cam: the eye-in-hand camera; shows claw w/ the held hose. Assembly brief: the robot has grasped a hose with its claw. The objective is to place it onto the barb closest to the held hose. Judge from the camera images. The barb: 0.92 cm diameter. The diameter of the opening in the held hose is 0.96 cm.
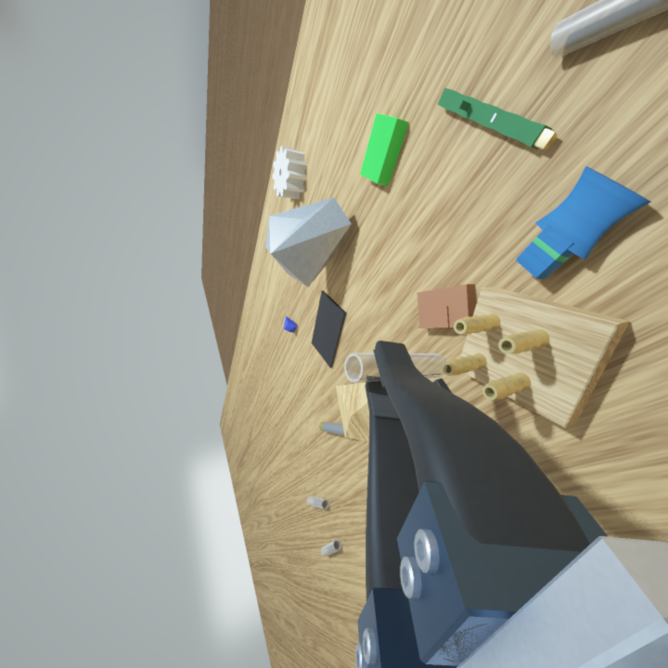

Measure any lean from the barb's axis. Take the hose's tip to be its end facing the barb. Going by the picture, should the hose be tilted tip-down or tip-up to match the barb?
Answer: tip-up
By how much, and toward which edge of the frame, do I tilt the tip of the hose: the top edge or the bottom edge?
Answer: 7° toward the top edge
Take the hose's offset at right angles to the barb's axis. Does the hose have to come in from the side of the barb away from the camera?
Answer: No
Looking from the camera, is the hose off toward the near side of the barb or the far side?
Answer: Near side
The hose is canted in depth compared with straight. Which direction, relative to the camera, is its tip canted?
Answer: Away from the camera
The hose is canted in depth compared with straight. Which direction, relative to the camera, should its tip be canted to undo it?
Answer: Toward the camera
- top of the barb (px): [447, 368]
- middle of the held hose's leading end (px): [436, 365]
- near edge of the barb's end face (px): [453, 367]
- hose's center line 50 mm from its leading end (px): [362, 367]
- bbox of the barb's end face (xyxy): [442, 362, 453, 375]
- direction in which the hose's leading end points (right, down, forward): [0.83, 0.03, 0.55]
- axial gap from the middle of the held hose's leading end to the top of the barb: 9.7 mm
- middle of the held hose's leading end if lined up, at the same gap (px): [435, 372]
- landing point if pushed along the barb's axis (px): [449, 362]
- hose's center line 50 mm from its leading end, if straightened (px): [357, 384]
